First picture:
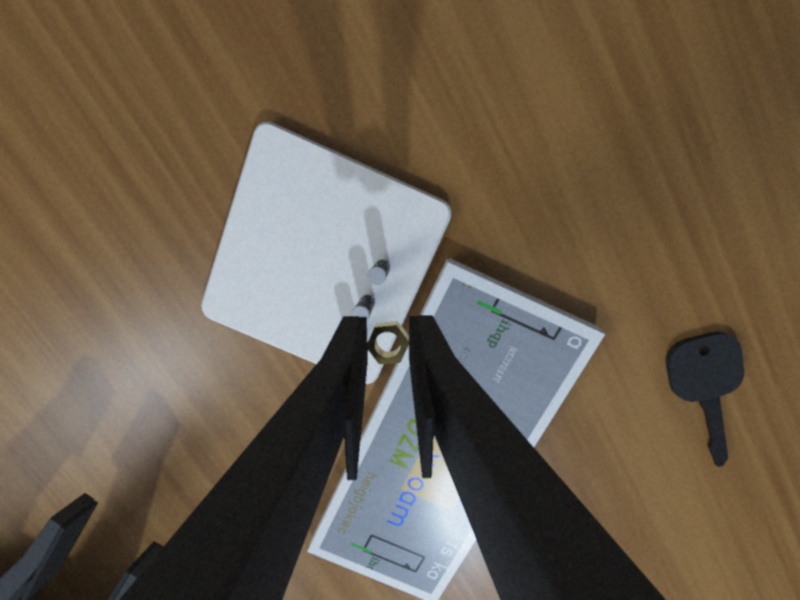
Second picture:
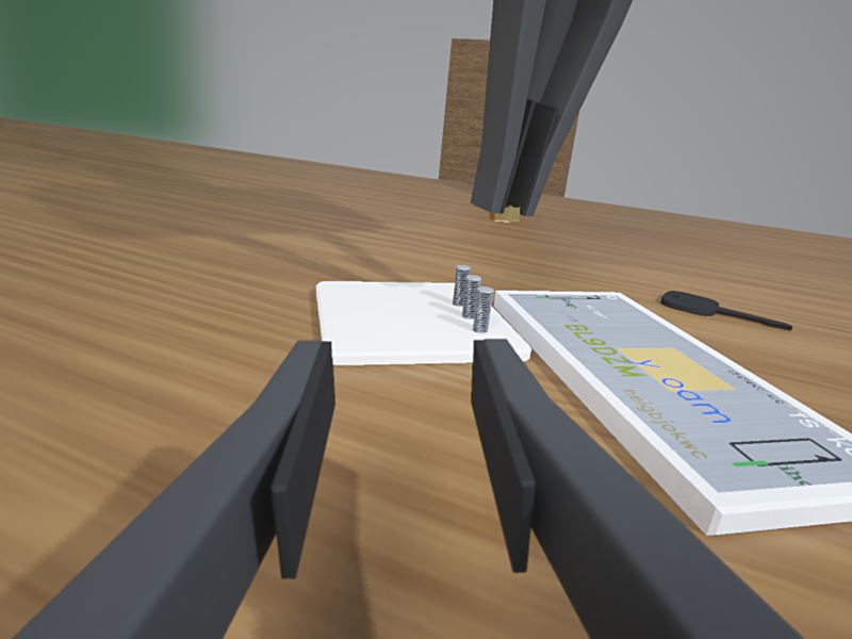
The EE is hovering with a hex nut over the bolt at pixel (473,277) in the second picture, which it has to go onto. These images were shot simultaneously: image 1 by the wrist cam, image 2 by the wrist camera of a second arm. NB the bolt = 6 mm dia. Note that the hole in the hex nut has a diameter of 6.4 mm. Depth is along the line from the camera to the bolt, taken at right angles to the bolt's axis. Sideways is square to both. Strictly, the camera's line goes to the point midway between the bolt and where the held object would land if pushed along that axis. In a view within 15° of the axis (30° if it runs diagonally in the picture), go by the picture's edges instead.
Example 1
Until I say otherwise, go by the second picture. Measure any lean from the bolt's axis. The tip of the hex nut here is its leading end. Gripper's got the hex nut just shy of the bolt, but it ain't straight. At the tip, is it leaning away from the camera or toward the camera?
Toward

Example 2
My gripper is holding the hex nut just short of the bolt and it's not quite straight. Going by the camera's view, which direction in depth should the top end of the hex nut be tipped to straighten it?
Toward the camera

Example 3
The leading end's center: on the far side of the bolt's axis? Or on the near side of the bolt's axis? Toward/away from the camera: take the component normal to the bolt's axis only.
Far side

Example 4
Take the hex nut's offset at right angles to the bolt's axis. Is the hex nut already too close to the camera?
No

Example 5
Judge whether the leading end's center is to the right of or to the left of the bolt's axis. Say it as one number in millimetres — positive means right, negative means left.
8

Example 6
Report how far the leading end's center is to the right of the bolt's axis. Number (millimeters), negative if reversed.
8

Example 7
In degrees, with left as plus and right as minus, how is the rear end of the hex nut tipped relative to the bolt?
+4°

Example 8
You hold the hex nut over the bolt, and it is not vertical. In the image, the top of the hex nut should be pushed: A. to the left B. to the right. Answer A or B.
B
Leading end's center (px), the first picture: (389, 339)
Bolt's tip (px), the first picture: (360, 314)
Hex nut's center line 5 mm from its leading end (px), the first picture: (387, 344)
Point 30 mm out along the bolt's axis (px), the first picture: (339, 349)
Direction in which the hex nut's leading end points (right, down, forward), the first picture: [0.05, -0.14, 0.99]
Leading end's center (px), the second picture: (503, 220)
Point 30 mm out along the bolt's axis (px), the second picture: (484, 196)
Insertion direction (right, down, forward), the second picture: [-0.09, 0.93, 0.36]
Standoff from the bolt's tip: 21 mm
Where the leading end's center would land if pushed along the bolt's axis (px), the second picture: (496, 274)
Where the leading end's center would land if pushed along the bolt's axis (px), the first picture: (395, 316)

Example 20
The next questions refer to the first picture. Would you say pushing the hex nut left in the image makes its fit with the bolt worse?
No

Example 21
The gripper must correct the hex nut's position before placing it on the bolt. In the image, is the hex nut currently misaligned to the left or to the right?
To the right
